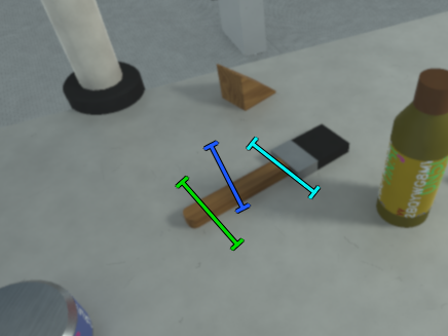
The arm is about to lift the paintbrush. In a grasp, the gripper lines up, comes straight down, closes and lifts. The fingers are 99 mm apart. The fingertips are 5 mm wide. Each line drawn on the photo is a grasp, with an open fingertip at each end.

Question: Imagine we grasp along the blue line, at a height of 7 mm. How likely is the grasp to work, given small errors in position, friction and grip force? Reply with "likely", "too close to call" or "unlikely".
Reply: likely
